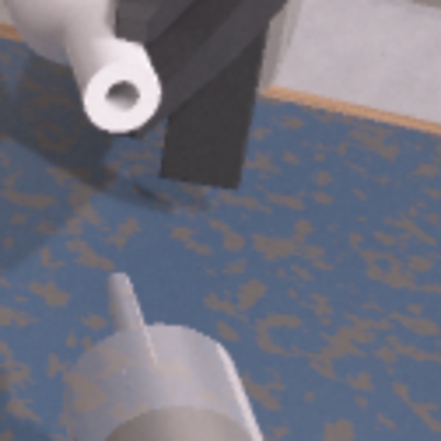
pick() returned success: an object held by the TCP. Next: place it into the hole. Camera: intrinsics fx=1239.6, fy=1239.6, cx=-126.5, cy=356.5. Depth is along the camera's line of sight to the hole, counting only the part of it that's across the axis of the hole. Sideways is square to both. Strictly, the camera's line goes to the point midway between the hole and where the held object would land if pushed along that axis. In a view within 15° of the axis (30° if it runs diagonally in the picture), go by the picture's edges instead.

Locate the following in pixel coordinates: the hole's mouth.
(122, 96)
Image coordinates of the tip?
(116, 283)
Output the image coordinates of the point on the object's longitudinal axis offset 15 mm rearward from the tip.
(136, 351)
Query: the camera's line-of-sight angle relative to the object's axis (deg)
33
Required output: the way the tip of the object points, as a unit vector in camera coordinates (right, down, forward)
[0.01, -0.58, 0.82]
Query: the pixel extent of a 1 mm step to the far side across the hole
7.0
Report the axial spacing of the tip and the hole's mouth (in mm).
17
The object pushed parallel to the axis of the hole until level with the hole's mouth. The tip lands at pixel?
(97, 218)
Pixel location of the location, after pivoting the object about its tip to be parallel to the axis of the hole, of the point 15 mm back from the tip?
(136, 351)
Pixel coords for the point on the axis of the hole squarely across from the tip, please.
(144, 154)
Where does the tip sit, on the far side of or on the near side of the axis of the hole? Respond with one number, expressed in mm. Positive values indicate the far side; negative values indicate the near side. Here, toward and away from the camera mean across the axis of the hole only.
16
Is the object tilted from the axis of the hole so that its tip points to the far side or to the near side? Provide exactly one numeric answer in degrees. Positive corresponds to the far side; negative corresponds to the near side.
0
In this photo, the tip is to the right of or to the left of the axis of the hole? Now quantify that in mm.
8 mm left
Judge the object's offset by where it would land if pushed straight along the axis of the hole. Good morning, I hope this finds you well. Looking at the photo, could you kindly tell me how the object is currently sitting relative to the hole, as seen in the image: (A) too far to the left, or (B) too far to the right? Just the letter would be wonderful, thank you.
A
